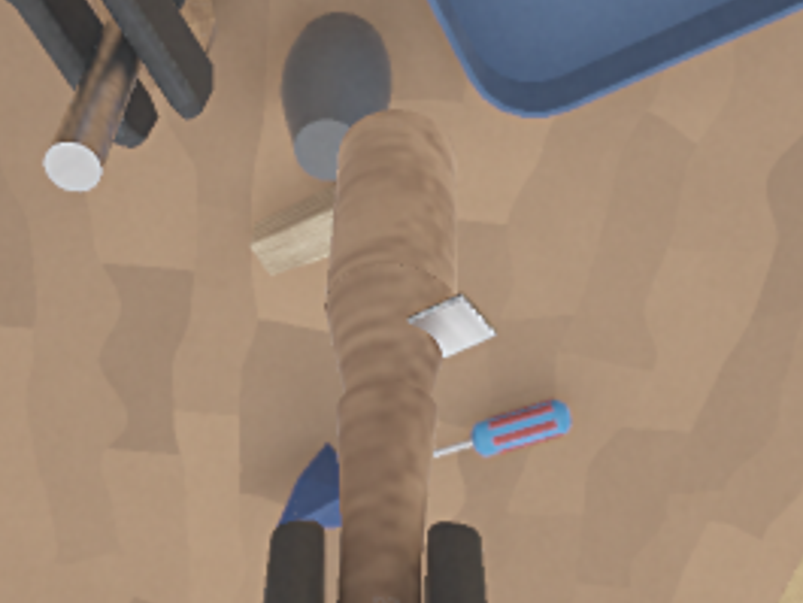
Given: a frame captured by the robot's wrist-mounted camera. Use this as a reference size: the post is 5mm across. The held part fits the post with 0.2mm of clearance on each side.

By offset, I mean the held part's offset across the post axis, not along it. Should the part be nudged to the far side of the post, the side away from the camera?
Yes

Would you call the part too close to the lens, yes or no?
Yes

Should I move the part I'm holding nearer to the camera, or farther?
I should move it farther.

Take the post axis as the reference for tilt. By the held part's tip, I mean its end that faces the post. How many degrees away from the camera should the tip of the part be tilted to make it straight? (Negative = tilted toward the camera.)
8.1°

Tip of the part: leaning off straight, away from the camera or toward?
Toward

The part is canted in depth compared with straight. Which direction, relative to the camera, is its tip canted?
Toward the camera

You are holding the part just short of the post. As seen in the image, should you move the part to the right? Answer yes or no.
No

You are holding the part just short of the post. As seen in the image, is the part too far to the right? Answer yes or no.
Yes

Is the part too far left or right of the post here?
right
